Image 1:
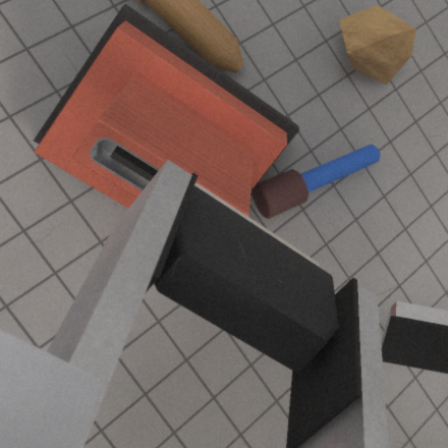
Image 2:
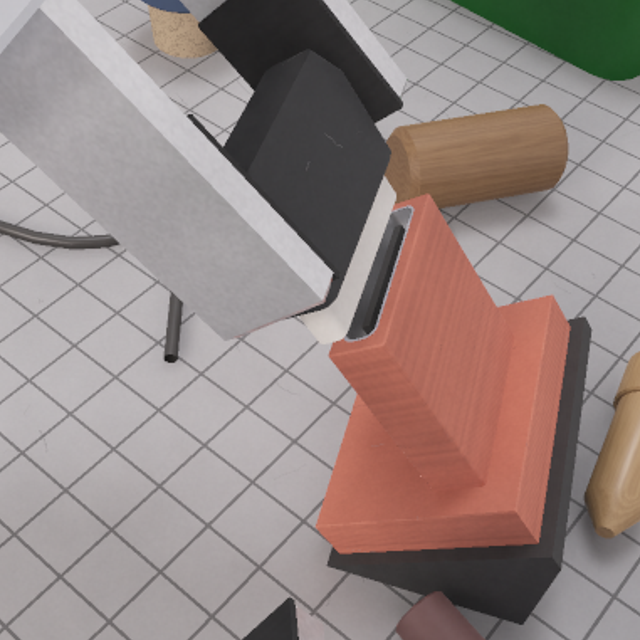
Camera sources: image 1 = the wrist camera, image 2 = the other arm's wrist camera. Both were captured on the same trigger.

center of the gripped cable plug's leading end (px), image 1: [251, 231]
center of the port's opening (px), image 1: [163, 187]
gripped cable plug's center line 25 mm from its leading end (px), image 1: [244, 303]
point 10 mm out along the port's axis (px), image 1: [155, 208]
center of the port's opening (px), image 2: [380, 270]
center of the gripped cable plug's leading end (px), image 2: [360, 265]
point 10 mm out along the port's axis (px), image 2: [353, 230]
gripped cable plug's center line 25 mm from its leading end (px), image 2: [270, 136]
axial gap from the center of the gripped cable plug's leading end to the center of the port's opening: 15.4 mm
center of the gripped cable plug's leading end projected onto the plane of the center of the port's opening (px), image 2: [406, 332]
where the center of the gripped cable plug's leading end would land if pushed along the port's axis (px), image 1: [254, 199]
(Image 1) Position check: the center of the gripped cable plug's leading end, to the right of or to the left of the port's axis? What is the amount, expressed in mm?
right, 20.4 mm
